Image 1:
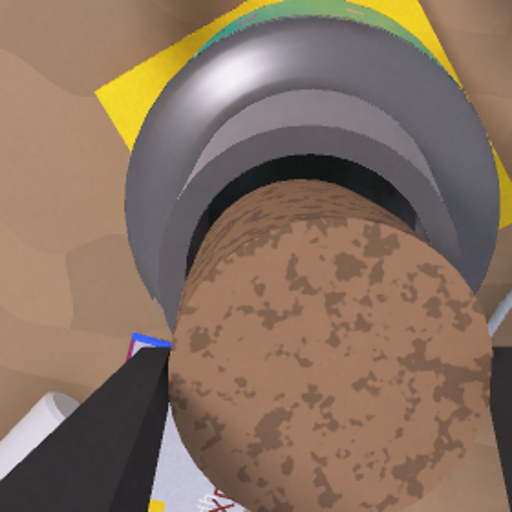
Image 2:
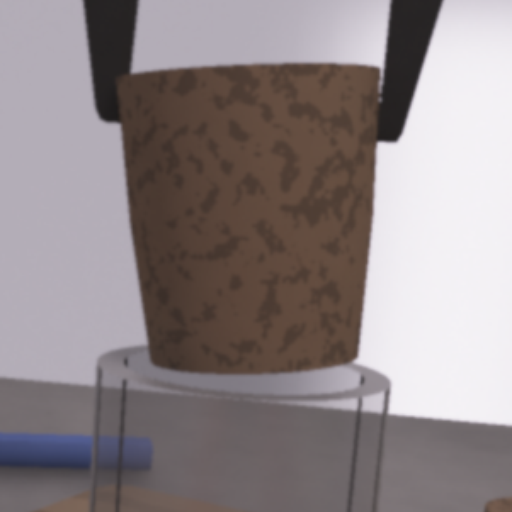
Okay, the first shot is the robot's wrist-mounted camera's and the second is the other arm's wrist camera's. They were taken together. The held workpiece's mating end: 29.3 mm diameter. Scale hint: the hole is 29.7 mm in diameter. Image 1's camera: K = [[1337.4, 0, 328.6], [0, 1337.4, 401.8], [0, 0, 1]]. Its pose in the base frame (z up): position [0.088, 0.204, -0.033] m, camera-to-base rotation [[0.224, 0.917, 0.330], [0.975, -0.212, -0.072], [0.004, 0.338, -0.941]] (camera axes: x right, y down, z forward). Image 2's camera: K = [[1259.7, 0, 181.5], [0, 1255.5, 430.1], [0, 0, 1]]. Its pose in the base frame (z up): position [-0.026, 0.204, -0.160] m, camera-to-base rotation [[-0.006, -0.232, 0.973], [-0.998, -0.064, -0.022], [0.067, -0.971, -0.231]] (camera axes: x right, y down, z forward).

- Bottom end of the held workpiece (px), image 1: (301, 287)
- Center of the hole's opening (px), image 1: (310, 278)
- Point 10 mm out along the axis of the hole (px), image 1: (309, 301)
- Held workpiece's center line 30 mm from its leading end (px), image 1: (328, 366)
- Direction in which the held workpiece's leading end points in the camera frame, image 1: [-0.11, -0.34, 0.93]
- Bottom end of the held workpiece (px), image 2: (254, 357)
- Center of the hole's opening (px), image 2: (243, 369)
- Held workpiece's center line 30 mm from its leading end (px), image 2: (248, 107)
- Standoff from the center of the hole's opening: 1 mm
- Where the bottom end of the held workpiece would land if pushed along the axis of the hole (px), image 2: (253, 369)
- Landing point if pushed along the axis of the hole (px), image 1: (301, 283)
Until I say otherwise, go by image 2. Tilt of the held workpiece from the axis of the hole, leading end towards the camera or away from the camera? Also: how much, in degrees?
Towards, 1 deg
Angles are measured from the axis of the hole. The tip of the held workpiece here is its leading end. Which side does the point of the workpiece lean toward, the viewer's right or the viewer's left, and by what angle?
The viewer's right, 6°
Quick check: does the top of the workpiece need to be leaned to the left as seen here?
No.
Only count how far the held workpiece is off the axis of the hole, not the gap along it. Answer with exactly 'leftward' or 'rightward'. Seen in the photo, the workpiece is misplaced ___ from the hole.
rightward
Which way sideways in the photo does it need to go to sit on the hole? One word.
left
